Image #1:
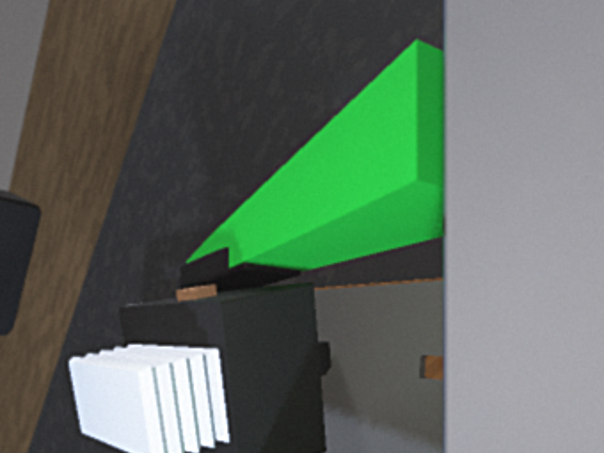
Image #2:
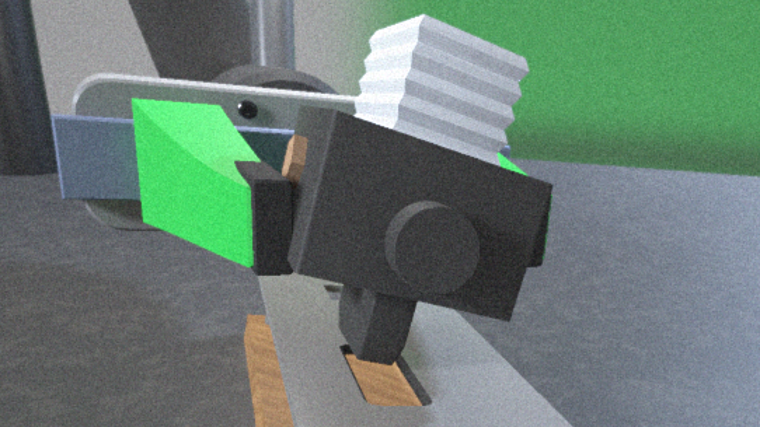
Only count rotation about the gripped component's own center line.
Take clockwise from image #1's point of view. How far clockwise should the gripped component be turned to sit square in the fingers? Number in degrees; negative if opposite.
-7.0

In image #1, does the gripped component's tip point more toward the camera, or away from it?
away

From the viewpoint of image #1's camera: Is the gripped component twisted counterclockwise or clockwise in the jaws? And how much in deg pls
7.0° clockwise

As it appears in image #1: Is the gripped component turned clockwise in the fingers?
yes
